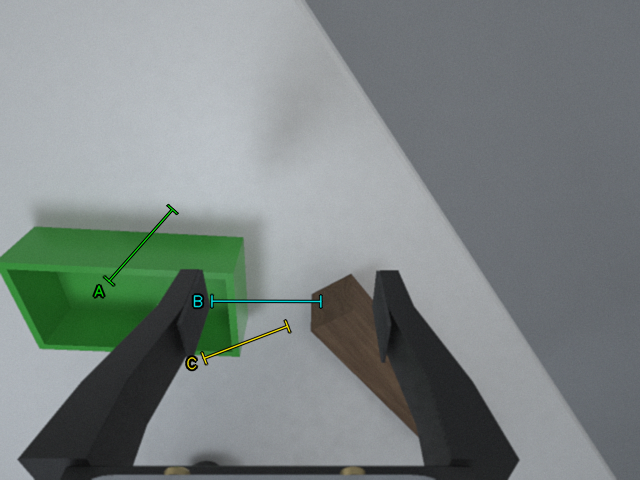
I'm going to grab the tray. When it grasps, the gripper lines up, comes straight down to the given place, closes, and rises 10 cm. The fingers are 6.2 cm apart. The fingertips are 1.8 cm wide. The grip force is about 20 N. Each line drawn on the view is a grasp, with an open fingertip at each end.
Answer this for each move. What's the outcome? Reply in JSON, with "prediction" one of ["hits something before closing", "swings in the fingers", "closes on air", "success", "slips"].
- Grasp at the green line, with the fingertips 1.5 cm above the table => {"prediction": "success"}
